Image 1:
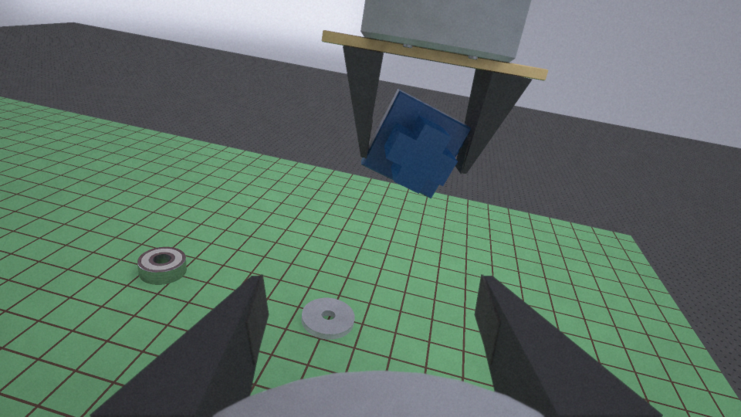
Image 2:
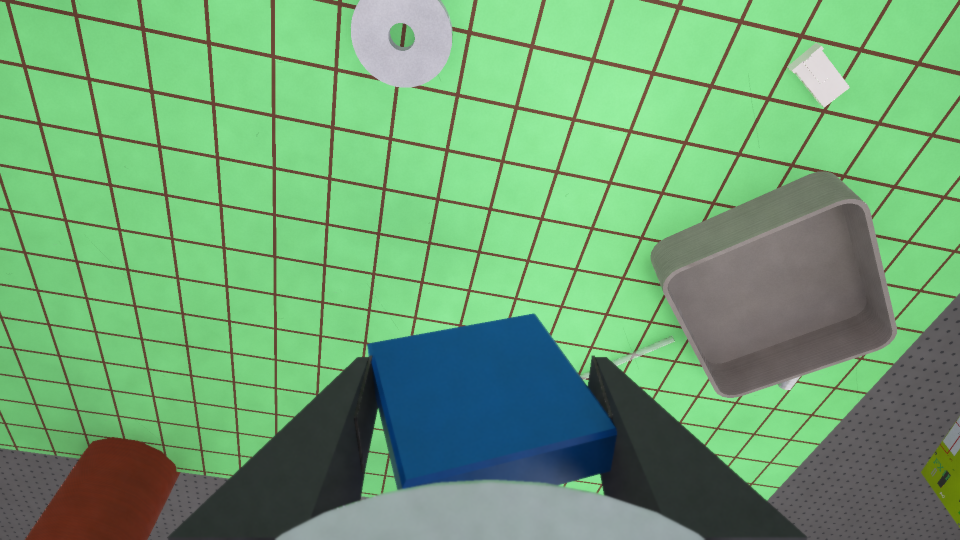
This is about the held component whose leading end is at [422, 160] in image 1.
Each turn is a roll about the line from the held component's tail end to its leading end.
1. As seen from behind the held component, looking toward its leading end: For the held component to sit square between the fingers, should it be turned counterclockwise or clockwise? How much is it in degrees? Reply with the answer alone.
17° clockwise
